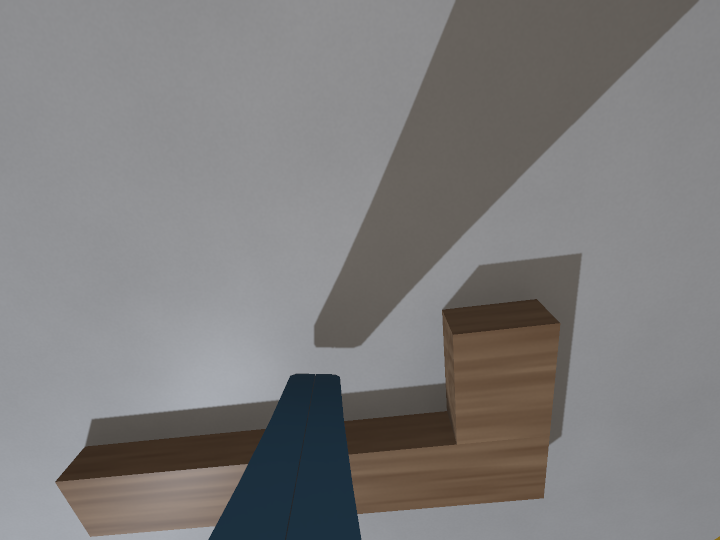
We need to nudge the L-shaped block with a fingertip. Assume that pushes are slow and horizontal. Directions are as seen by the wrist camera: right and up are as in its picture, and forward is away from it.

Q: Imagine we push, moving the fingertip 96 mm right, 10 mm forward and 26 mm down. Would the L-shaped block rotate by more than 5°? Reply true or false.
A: true
